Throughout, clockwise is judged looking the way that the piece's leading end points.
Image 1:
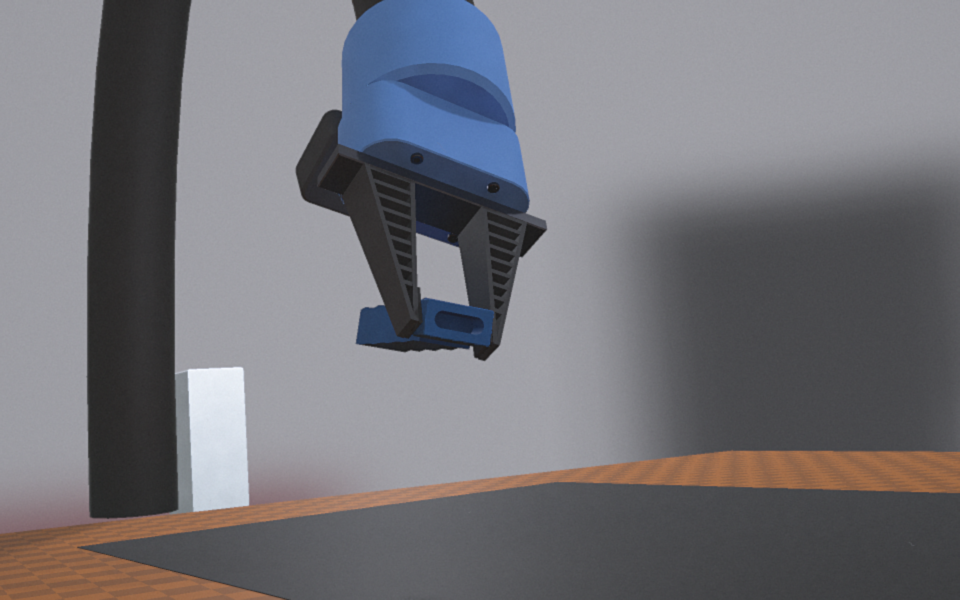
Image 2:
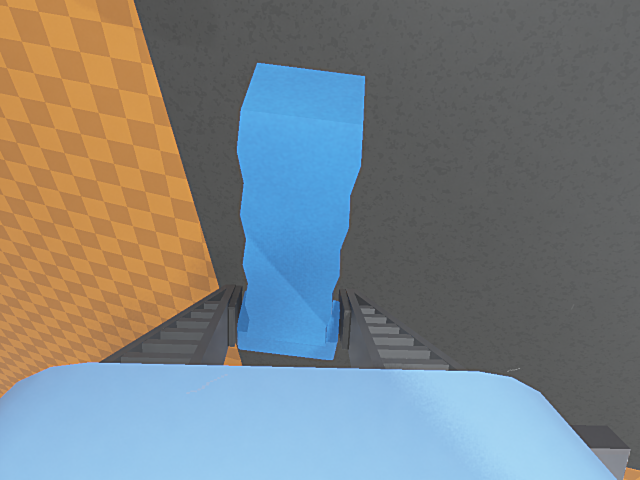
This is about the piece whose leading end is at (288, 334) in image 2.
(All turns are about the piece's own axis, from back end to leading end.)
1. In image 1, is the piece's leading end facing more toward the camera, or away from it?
toward
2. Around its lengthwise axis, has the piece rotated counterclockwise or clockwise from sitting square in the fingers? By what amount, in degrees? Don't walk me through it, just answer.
clockwise, 5°
